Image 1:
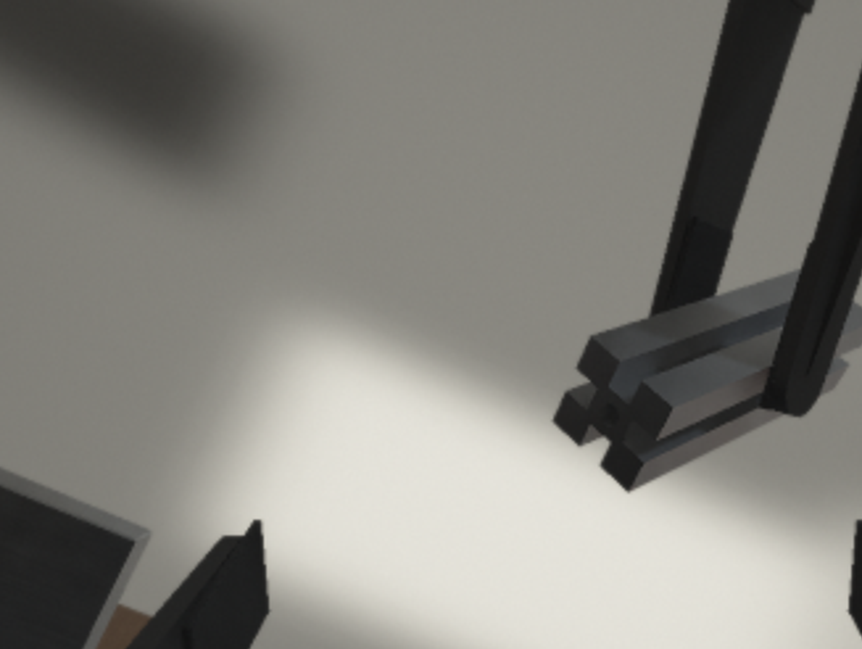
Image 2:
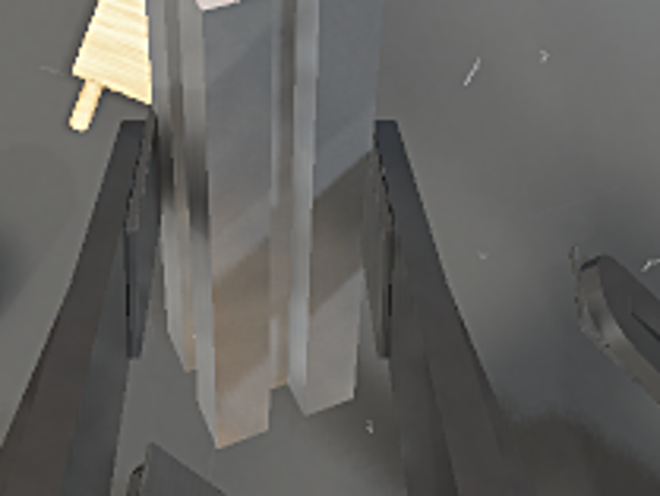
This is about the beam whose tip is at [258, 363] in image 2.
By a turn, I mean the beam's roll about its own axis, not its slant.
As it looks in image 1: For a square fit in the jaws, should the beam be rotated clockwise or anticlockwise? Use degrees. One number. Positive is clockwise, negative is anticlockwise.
-22
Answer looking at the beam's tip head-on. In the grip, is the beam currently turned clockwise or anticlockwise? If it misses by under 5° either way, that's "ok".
Clockwise
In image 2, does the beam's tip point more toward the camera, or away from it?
Away
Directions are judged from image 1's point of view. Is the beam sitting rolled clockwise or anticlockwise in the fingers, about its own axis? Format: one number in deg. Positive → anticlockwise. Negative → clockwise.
-22
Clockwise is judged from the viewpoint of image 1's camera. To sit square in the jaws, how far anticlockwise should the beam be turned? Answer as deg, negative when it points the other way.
22
